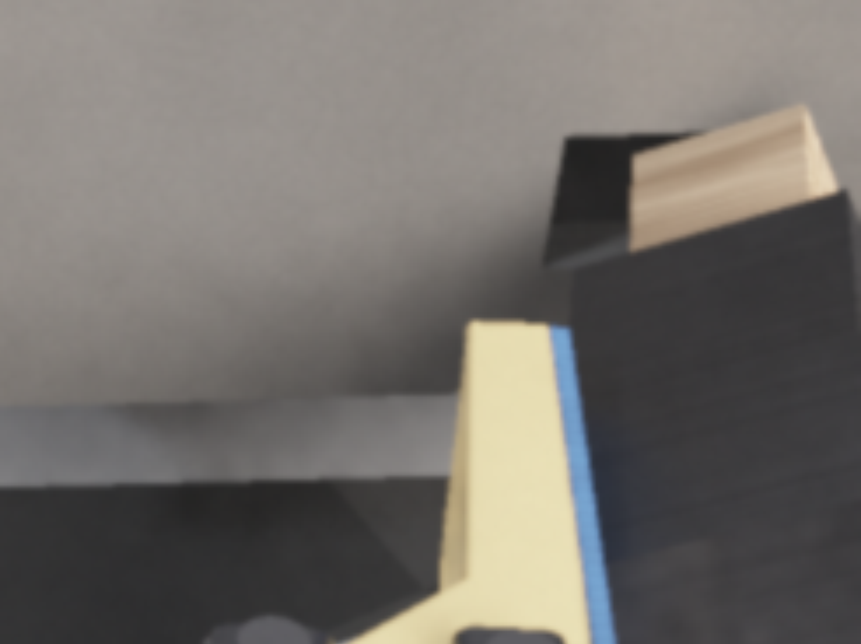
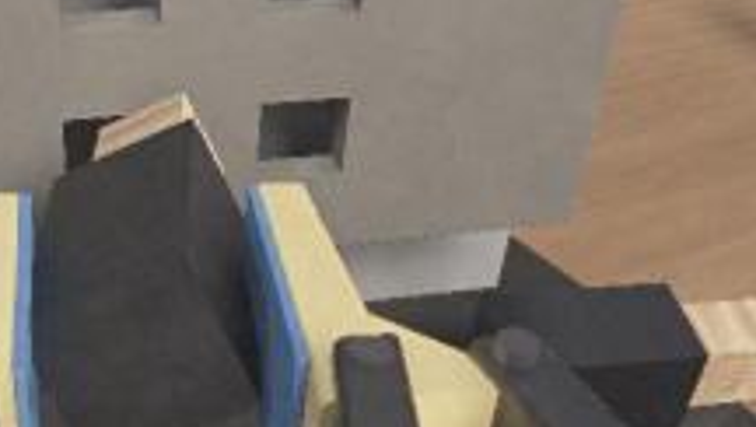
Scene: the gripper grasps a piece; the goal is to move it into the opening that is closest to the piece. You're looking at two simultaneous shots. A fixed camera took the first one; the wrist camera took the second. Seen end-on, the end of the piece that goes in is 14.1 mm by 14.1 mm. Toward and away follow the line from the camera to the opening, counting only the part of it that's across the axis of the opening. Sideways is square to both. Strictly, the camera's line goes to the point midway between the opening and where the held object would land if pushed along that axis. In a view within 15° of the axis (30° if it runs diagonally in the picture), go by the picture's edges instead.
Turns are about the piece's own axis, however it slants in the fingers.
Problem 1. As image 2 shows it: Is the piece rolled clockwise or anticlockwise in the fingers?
anticlockwise
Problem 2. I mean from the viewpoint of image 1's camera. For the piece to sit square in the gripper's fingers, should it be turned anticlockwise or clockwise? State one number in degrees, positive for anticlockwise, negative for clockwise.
-26
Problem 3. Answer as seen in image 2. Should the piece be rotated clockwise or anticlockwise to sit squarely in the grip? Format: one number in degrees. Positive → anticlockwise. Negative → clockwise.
-26
